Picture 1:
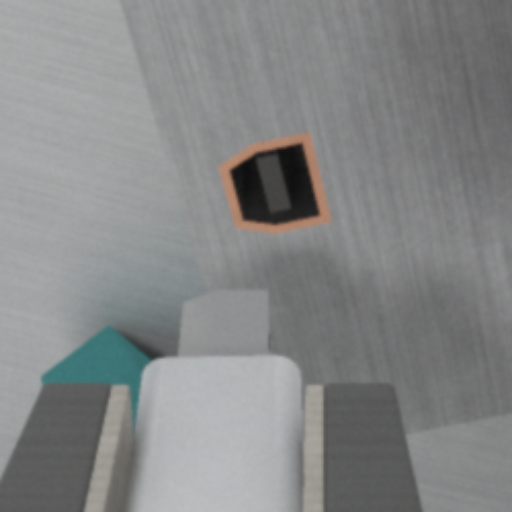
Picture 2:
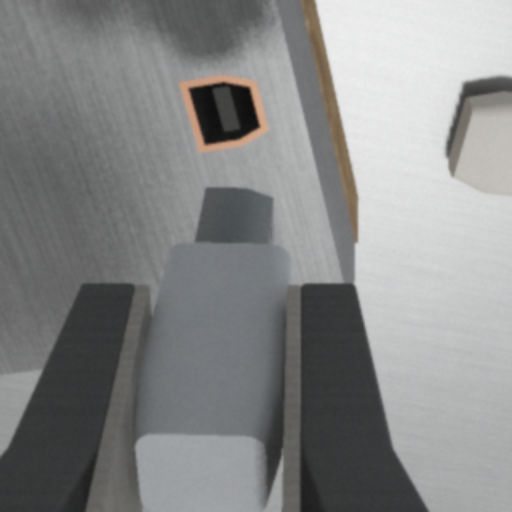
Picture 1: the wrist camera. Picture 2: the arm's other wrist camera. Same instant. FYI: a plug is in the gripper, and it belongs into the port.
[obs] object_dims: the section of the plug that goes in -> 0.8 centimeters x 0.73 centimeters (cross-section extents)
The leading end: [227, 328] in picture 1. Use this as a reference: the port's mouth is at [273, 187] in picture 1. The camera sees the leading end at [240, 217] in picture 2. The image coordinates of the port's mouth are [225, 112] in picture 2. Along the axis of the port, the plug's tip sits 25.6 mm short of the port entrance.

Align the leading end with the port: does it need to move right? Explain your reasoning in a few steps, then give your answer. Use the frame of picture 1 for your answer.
Leading end at [227, 328], port at [273, 187]
Gap along the axis ≈ 25.6 mm
Pushed straight in, it lands at [230, 192]
Its miss has a component of 43.7 px left
Scale that way ≈ 9.79 px/mm
Offset = 43.7 / 9.79 = 4.5 mm
So: yes
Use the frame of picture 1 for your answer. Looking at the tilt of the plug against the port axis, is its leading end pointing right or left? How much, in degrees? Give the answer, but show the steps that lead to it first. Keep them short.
Leading end at [227, 328]
20 mm back along its center line: [220, 471]
If it were straight, that would be at [224, 474]
The difference has a component of 4.0 px left
At about 13.44 px/mm, that's 4.0 / 13.44 = 0.3 mm
Its tail end leans asin(0.3 / 20) = 1° that way, so its leading end points right
So: 1 degree right
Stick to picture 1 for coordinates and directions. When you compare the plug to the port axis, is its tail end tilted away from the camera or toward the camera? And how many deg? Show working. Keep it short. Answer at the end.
If it were straight, the plug would be seen about 33° from end-on
It's seen about 32° from end-on
Its tail end leans 33 - 32 = 1° toward the camera, so its leading end points away from the camera
So: 1 degree toward
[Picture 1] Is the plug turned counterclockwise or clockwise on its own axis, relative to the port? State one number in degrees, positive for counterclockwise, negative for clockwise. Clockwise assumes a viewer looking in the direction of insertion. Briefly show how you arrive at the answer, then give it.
Across its leading end, its midline runs from [185, 329] to [269, 327]
Matched to the port, that would run from [186, 336] to [268, 320]
So it's rolled about 12° clockwise
So: -12
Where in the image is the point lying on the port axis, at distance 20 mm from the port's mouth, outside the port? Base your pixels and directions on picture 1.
[277, 289]
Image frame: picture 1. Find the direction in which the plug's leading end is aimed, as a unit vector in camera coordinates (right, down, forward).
[-0.03, -0.47, 0.88]
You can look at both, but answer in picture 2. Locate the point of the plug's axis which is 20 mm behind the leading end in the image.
[223, 334]
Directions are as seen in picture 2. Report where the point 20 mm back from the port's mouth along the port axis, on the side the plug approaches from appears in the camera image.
[206, 193]
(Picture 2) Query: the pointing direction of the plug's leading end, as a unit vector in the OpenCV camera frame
[0.03, -0.51, 0.86]
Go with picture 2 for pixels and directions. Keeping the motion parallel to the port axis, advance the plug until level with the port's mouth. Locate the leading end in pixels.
[260, 109]
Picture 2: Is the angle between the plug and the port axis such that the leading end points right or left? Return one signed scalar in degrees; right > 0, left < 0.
-1
